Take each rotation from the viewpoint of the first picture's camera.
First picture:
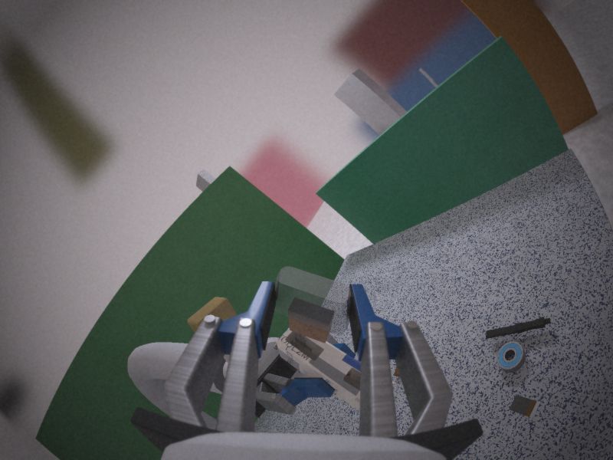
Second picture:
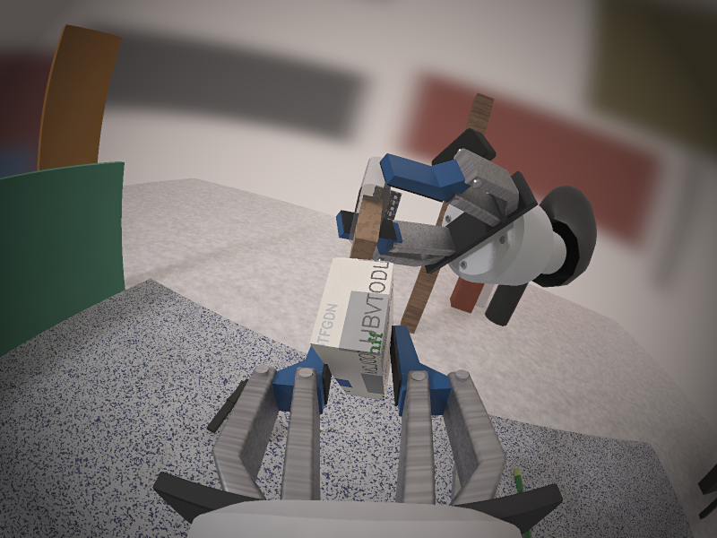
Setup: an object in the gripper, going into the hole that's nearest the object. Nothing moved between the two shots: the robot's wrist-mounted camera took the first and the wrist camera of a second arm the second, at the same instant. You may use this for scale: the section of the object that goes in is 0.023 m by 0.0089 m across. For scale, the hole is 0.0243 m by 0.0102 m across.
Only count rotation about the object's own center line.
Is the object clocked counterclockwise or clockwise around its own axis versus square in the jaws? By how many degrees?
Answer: 20.2° clockwise
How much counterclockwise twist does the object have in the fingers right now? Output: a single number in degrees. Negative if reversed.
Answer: -20.2
